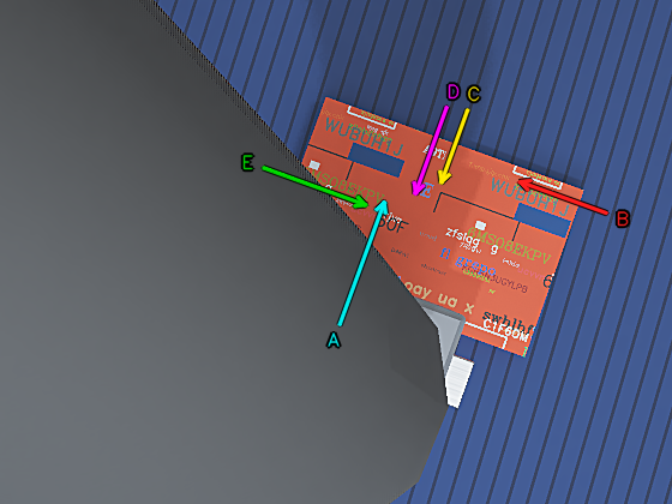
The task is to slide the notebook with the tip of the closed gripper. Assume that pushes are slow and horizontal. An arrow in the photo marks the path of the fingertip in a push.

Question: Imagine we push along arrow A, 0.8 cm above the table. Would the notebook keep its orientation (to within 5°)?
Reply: No

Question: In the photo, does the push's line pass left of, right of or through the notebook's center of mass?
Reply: Left of it

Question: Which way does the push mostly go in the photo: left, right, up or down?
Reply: up

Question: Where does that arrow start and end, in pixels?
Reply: From [339, 324] to [384, 202]
